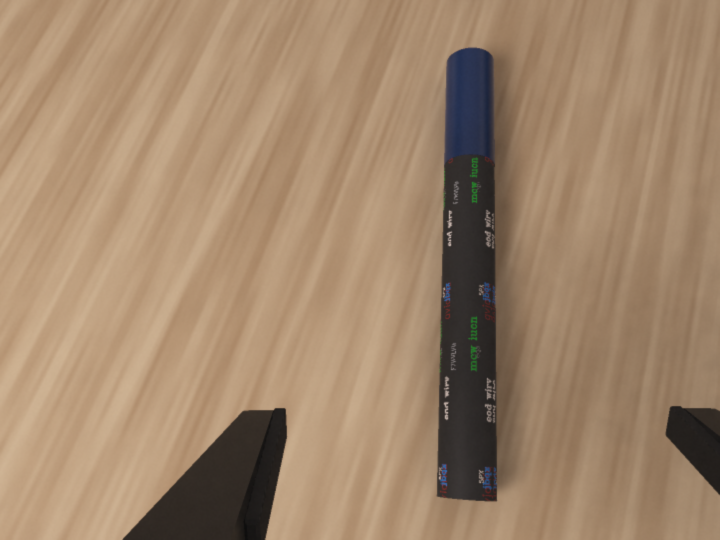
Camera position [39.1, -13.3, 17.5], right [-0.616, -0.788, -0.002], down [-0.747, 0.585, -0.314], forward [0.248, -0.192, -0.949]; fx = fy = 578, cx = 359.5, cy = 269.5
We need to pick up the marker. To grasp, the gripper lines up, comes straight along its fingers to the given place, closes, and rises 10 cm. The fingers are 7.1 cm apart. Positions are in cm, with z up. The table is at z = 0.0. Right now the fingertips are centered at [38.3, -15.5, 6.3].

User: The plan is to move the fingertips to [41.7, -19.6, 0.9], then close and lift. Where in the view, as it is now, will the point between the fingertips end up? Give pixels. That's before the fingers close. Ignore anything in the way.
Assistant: [470, 256]

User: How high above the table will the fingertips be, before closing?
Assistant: 0.9 cm

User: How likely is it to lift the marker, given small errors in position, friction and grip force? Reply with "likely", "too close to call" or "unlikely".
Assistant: likely
